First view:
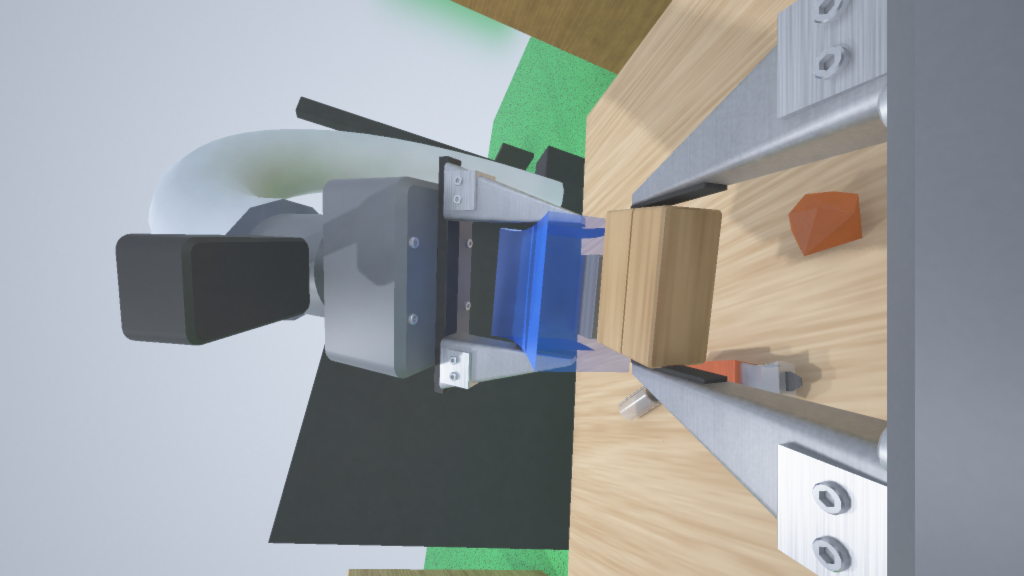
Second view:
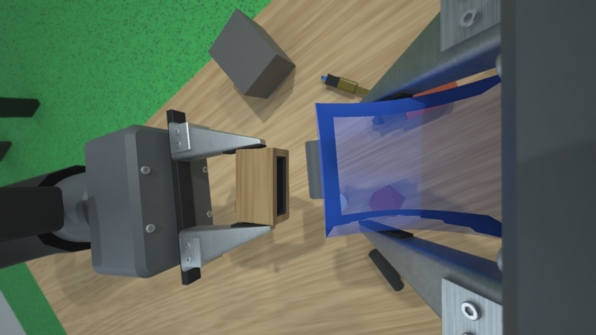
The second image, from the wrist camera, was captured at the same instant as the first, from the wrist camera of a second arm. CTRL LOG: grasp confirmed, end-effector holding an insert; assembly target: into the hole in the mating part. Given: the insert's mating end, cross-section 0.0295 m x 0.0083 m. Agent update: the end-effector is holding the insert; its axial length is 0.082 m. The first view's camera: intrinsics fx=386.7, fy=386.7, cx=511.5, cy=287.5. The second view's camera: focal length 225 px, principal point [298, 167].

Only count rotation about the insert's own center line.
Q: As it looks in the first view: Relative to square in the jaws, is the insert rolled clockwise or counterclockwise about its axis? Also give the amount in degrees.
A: clockwise, 3.5°
